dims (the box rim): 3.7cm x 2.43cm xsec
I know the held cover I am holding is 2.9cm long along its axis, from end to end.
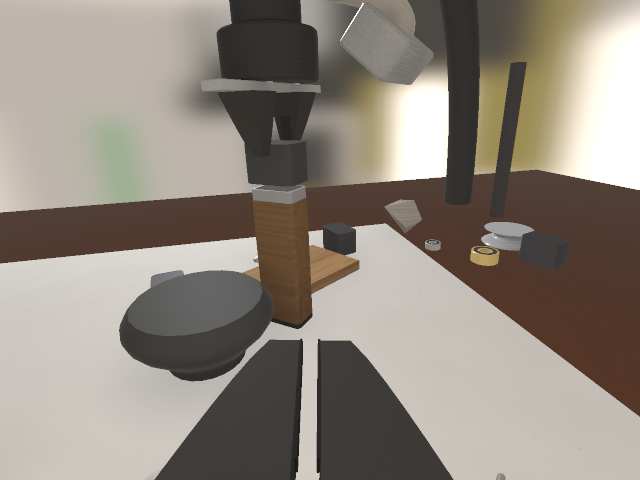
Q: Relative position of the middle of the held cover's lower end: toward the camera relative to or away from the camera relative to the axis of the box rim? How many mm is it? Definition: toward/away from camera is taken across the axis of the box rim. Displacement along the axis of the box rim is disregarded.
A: Can't tell exactly from this view: somewhere between 4.0 mm toward and 12.0 mm away. A closer look or another angle would help.
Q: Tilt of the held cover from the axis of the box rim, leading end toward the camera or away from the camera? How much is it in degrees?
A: 0°
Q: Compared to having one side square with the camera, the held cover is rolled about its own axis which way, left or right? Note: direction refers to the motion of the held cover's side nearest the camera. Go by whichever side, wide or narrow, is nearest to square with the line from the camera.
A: left
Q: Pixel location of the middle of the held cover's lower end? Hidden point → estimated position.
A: (278, 181)
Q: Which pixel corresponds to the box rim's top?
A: (278, 187)
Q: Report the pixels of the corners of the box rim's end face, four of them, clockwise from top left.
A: (250, 189), (268, 182), (307, 186), (290, 192)
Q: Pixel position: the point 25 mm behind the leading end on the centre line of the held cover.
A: (275, 148)
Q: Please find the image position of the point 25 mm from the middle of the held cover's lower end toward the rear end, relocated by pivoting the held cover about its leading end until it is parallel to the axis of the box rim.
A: (275, 148)
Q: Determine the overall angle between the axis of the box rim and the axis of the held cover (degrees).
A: 0°
